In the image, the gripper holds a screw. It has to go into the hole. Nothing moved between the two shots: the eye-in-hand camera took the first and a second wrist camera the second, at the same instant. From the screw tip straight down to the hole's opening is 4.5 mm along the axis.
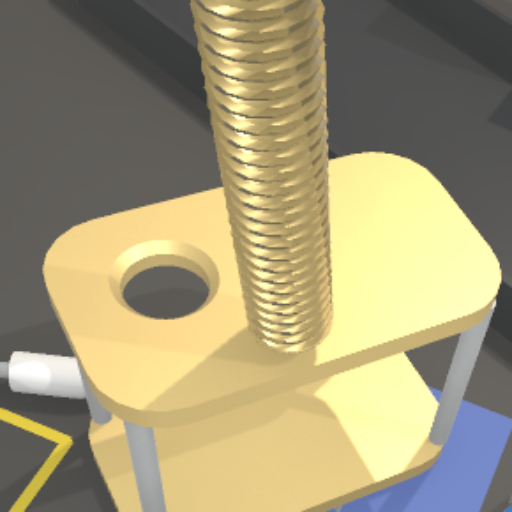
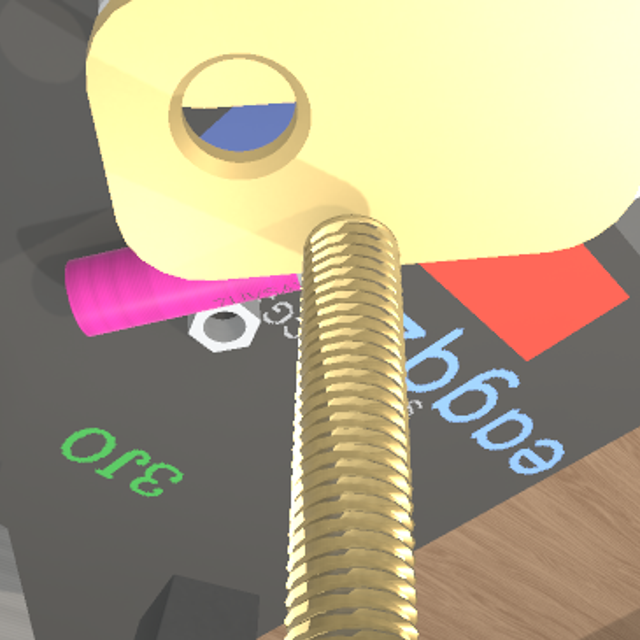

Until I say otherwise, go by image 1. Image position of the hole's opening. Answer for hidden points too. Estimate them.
(164, 278)
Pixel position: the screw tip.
(290, 321)
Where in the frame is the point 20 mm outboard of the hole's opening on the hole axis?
(154, 192)
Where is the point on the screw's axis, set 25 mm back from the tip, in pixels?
(279, 218)
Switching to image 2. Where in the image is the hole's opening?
(240, 120)
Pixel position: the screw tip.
(351, 250)
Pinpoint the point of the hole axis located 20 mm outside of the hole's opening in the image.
(249, 203)
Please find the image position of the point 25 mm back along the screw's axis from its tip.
(351, 363)
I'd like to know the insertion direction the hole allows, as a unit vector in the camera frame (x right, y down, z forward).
[-0.13, -0.75, 0.65]
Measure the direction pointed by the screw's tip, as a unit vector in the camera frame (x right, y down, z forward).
[0.00, -0.77, 0.64]
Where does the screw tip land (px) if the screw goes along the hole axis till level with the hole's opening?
(347, 233)
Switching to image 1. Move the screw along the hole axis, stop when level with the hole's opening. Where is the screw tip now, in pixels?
(289, 337)
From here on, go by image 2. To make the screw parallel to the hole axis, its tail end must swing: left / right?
right
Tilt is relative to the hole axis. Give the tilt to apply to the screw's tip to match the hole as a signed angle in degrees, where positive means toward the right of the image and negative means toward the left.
-8°
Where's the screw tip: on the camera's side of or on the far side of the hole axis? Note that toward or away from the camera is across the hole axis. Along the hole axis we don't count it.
far side
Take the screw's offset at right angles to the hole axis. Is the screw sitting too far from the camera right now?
Yes
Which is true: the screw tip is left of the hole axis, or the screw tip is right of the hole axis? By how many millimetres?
13.6 mm right
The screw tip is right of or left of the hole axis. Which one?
right
